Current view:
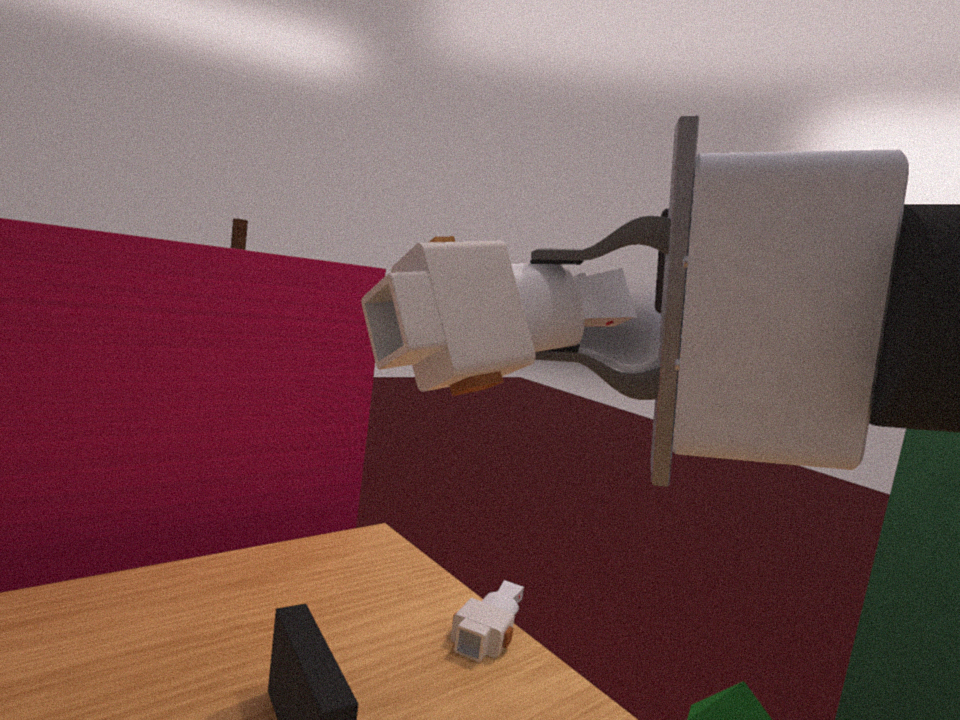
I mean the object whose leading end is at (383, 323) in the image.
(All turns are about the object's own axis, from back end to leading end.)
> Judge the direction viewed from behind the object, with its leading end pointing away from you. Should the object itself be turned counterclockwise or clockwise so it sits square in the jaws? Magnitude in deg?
counterclockwise, 25.8 degrees
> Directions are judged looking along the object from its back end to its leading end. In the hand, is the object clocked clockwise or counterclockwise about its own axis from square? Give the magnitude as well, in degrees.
clockwise, 25.8 degrees
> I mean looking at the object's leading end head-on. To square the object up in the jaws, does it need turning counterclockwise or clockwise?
clockwise
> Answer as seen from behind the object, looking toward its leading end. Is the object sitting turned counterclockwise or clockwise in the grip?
clockwise
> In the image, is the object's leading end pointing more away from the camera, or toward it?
toward
